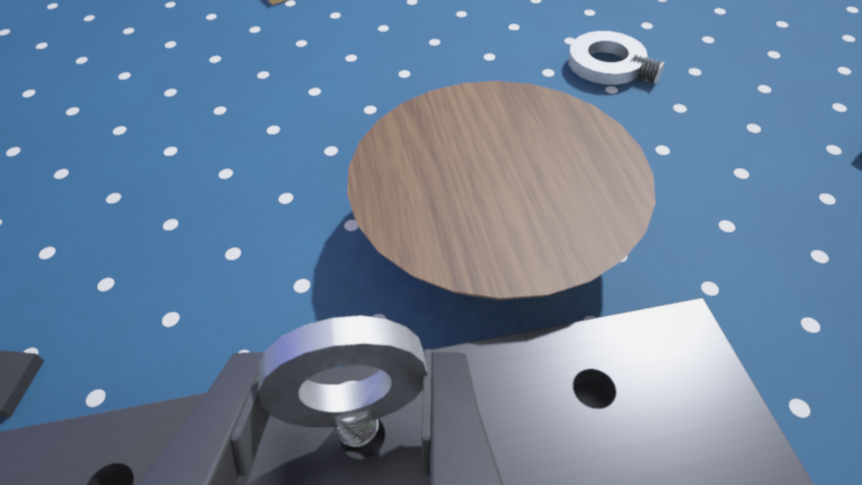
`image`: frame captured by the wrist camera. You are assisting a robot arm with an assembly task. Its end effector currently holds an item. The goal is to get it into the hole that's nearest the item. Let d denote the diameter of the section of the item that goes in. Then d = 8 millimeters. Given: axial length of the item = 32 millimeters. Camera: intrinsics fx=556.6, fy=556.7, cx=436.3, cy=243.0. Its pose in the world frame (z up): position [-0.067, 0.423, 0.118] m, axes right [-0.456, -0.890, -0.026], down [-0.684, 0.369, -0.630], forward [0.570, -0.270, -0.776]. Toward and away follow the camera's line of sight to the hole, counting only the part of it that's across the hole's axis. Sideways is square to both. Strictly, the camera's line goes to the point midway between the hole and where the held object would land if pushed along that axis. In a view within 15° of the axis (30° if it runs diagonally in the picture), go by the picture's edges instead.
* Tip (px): (357, 426)
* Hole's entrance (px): (362, 435)
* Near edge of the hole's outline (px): (370, 456)
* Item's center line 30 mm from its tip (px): (335, 339)
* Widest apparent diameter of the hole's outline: 48 px
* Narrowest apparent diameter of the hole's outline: 43 px
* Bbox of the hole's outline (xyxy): [339, 413, 385, 458]
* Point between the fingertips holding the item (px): (351, 366)
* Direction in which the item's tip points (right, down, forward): [0.00, 0.67, 0.75]
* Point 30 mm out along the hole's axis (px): (336, 361)
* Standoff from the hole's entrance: 0.0020 m
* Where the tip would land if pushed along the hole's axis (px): (358, 430)
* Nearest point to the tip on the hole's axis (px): (361, 431)
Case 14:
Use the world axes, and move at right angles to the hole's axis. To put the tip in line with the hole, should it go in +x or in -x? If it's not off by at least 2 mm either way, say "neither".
neither
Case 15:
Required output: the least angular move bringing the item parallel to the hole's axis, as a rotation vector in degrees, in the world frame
[-3, -2, 0]
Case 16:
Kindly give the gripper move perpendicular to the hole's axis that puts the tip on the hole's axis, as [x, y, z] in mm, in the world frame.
[-1.2, -0.3, 0.0]
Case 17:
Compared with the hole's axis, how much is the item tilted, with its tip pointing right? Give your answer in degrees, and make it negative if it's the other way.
-2.5
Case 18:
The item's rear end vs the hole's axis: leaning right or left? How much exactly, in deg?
Right, 2.5 degrees
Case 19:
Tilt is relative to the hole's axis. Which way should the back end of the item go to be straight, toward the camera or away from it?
Toward the camera, by 1.9°.
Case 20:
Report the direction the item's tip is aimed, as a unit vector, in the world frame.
[-0.03, 0.04, -1.00]
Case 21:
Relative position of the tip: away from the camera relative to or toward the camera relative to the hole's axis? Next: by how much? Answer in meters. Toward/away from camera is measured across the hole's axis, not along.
Away, 0.0012 m
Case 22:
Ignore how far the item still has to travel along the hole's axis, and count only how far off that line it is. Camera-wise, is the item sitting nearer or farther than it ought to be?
farther
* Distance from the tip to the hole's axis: 0.0013 m
